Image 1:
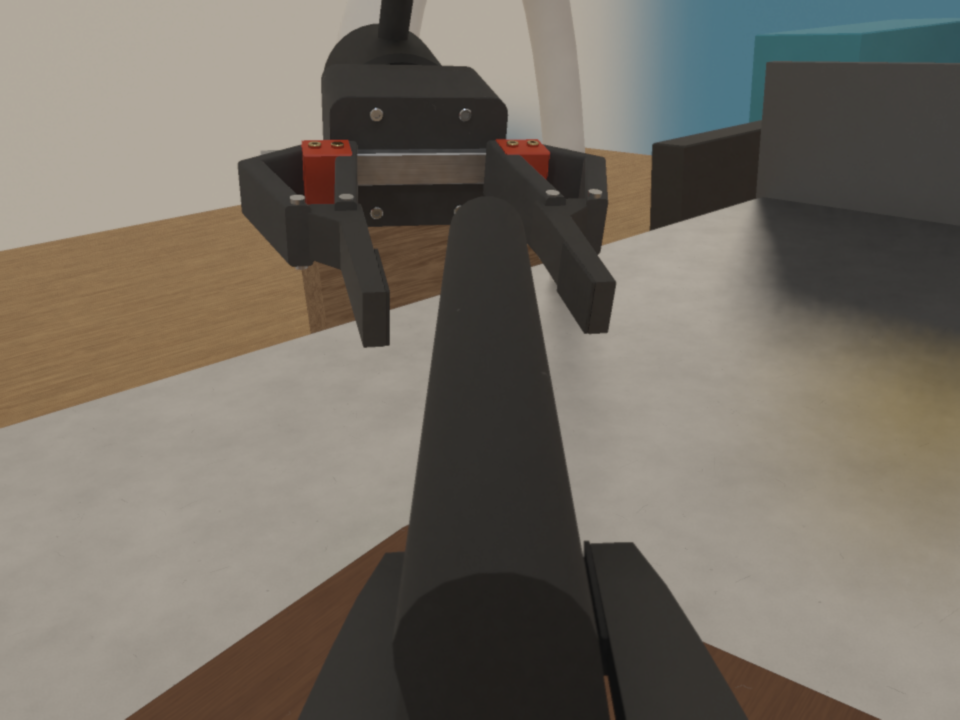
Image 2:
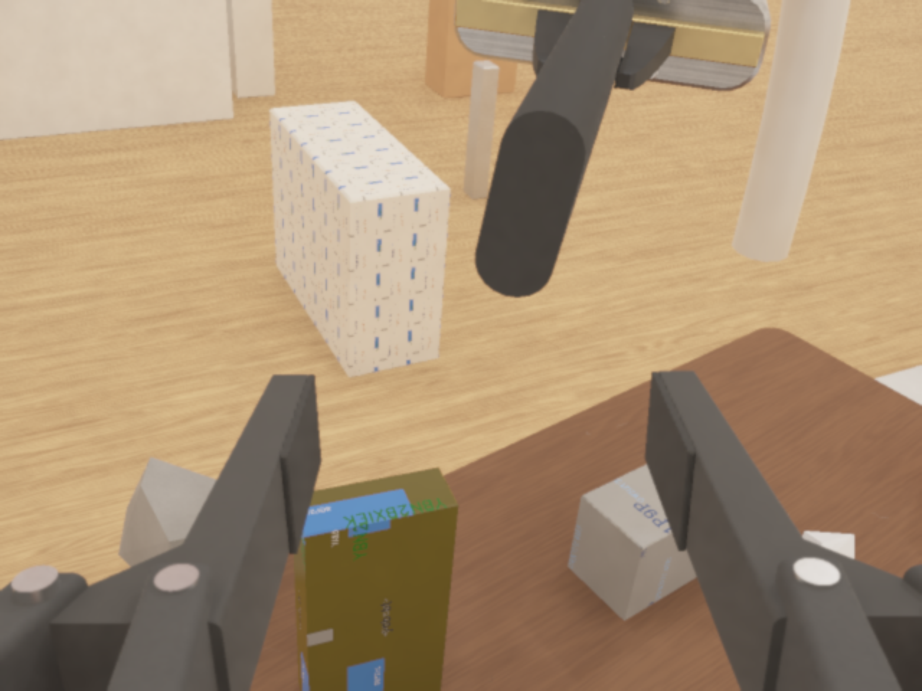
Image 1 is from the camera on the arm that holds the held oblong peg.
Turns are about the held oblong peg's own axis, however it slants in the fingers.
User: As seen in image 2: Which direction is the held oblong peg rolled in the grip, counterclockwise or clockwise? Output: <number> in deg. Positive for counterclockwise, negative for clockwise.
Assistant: -7
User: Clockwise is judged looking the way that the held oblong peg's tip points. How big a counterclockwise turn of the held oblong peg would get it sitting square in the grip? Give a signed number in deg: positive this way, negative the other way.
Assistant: -7
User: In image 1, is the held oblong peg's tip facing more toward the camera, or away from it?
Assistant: away
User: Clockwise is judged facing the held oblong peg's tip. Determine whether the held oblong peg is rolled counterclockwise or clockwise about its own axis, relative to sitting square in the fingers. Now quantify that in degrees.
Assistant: 7° clockwise
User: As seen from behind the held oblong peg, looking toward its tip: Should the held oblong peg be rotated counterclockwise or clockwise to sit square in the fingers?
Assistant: clockwise
